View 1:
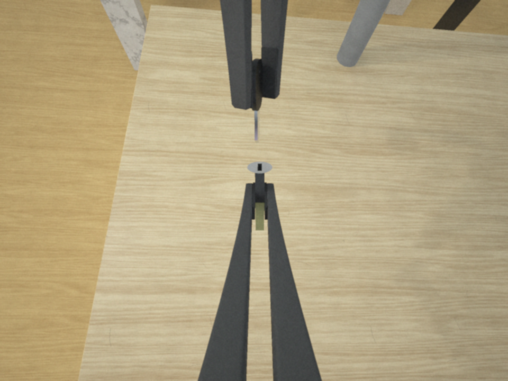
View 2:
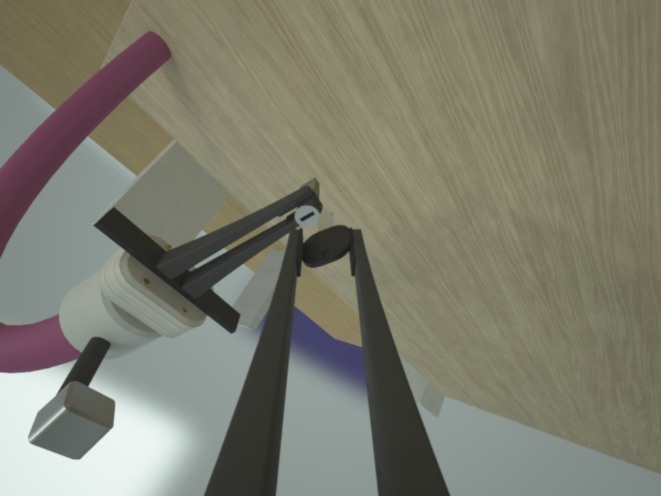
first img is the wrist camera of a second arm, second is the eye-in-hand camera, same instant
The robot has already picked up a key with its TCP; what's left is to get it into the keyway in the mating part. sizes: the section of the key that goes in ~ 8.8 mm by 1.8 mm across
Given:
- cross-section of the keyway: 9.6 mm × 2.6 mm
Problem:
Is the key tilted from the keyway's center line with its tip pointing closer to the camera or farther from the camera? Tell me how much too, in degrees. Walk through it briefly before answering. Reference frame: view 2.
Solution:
If it were straight, the key would be seen about 29° from end-on
It's seen about 29° from end-on
Its rear end leans 29 - 29 = 0°
Answer: 0 degrees

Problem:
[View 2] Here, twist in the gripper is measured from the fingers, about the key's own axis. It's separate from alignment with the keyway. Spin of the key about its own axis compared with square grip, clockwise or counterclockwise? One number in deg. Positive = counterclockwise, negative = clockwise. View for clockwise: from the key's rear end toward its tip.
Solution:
24

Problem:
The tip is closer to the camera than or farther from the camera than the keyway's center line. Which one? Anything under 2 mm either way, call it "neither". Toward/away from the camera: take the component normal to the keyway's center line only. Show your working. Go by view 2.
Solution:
View 2: tip at [326, 211], keyway at [307, 216]
View 1: tip at [257, 142], keyway at [259, 167]
Let g be the gap along the axis, d the offset away from view 2's camera, and s the offset to the right in view 2
s ≈ 10.6 mm
In view 2 it looks -3.8 mm out along the axis: 0.5 g + 0.86 d - 0.05 s = -3.8
In view 1 it looks 15.2 mm out along the axis: 0.89 g - 0.27 d + 0.37 s = 15.2
Solving: g = 9.8 mm, d = -9.5 mm
Answer: Closer

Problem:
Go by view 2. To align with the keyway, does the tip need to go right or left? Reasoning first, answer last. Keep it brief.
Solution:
Tip at [326, 211], keyway at [307, 216]
Gap along the axis ≈ 9.8 mm
Pushed straight in, it lands at [326, 203]
Its miss has a component of 18.2 px right
Scale that way ≈ 1.72 px/mm
Offset = 18.2 / 1.72 = 10.6 mm
Answer: Left

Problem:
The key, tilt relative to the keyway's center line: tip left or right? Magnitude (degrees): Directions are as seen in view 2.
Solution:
0 degrees

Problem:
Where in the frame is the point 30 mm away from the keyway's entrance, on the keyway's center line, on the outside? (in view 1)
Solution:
[259, 115]

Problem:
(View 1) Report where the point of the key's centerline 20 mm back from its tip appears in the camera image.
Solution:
[257, 108]

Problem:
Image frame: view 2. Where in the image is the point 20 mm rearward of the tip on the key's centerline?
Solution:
[326, 231]

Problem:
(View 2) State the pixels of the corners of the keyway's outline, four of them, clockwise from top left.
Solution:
[299, 218], [312, 211], [315, 214], [301, 222]

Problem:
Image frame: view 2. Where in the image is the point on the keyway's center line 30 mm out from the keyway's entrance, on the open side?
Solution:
[304, 245]

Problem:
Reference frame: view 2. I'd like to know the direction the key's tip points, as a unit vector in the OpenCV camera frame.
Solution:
[-0.03, -0.60, 0.80]

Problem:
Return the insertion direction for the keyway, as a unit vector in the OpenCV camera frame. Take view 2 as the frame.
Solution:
[-0.03, -0.60, 0.80]

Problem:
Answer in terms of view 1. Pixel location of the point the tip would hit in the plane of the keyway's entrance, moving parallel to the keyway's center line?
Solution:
[257, 156]

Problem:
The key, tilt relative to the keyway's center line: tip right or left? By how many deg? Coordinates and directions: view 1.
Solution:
0 degrees
